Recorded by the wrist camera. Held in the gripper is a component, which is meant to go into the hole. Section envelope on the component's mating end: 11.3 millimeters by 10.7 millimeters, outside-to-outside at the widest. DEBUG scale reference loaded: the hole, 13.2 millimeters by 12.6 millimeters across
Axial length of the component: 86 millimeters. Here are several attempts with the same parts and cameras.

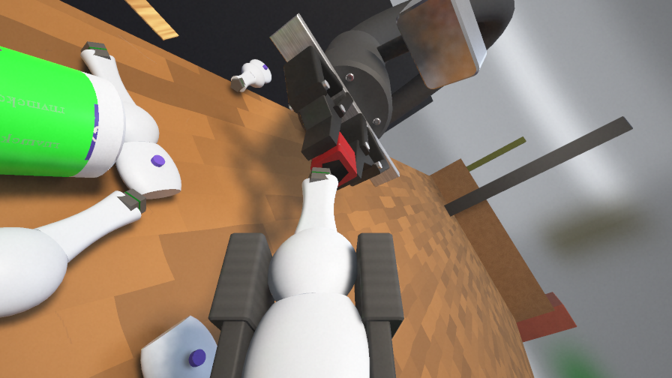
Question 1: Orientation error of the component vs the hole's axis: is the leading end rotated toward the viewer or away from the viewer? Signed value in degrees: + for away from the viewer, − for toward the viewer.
-2.1
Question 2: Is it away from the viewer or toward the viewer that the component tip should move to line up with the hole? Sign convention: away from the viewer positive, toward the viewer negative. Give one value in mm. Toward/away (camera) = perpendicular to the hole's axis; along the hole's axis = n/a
4.8
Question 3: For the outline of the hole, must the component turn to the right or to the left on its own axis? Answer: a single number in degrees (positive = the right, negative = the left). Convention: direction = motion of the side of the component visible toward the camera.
-20.5
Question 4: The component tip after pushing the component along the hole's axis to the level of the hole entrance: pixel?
(321, 162)

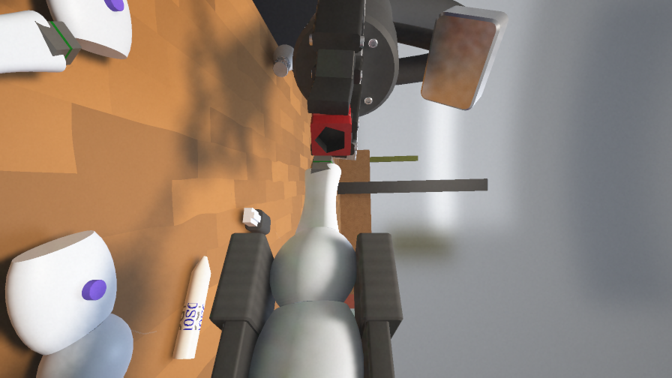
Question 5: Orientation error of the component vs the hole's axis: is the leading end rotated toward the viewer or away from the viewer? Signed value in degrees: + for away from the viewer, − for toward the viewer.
-1.1
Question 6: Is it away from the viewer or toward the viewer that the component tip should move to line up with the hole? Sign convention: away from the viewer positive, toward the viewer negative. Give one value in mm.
-5.1
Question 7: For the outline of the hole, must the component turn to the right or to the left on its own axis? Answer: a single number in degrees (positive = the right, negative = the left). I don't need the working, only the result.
19.7
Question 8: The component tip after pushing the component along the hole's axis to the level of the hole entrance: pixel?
(324, 150)

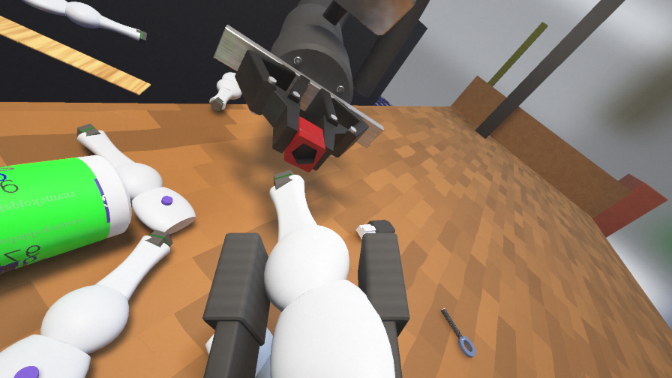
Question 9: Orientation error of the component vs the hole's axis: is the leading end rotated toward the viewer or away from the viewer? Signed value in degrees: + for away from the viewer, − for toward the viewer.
4.5
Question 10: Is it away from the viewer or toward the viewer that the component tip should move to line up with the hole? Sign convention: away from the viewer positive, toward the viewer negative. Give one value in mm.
5.4
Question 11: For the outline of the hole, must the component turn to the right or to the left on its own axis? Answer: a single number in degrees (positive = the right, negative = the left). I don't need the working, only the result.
-27.6
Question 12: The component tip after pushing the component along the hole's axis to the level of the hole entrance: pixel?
(287, 145)

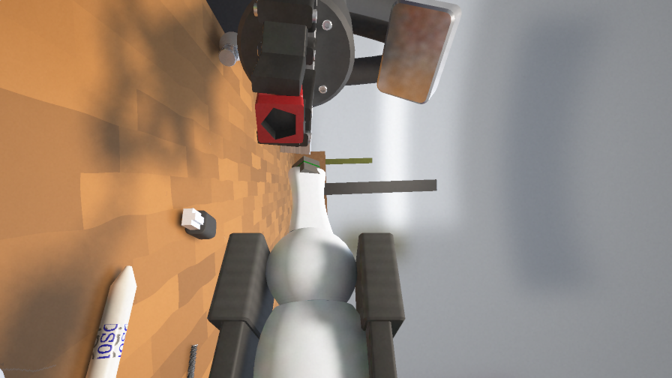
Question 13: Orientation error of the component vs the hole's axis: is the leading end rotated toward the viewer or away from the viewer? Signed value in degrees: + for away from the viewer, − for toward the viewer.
0.0
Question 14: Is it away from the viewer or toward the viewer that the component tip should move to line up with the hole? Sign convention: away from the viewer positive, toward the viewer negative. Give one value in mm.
-18.4
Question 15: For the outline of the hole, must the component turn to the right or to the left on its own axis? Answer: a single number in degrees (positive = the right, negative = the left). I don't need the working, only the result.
-5.6
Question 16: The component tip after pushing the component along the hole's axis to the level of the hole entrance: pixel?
(306, 164)

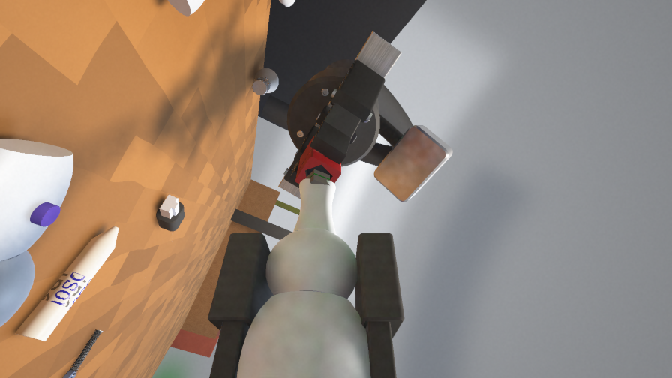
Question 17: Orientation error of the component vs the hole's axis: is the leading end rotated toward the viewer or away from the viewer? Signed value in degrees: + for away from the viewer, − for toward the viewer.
0.8
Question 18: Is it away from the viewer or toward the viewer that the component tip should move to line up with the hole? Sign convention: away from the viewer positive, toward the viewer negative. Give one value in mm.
6.0
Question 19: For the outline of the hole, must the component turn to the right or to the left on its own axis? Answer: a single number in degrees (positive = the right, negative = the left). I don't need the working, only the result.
25.0
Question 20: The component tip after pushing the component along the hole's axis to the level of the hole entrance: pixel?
(319, 166)

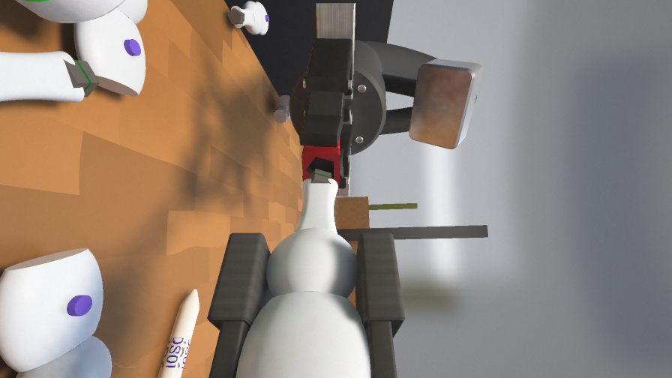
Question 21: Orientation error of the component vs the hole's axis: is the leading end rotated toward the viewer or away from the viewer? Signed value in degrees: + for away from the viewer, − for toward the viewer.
0.0
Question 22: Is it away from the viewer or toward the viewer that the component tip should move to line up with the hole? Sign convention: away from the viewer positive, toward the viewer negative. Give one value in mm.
0.0
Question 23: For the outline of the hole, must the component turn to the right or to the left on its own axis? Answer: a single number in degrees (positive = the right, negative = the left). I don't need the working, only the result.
0.0
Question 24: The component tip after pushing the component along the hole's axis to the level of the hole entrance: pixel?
(321, 169)

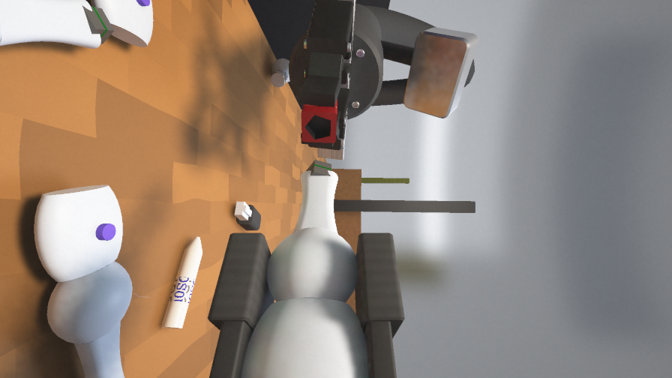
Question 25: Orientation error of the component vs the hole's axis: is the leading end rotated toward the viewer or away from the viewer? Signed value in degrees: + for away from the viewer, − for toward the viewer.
-0.9
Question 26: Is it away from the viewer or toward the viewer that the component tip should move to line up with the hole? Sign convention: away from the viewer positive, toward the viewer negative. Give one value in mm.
-4.2
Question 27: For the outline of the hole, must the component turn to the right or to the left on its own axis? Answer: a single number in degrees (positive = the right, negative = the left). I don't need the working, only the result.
2.5
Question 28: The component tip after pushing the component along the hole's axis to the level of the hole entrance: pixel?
(322, 136)

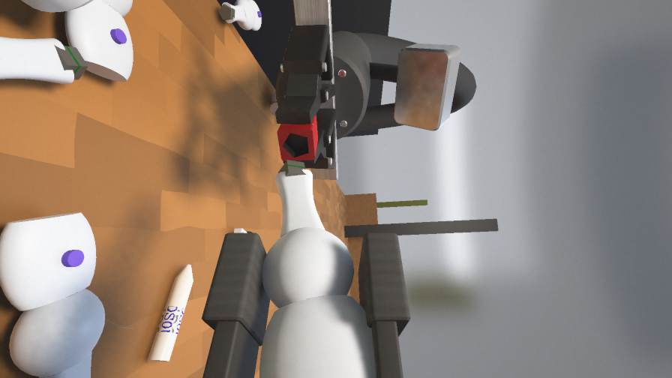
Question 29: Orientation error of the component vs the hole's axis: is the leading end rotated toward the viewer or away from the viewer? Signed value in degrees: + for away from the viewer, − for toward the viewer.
-3.0
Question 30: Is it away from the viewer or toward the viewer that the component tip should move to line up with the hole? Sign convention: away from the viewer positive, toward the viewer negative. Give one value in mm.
1.2
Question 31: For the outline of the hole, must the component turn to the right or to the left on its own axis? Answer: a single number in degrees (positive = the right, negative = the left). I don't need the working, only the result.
-2.4
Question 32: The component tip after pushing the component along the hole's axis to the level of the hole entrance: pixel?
(299, 144)
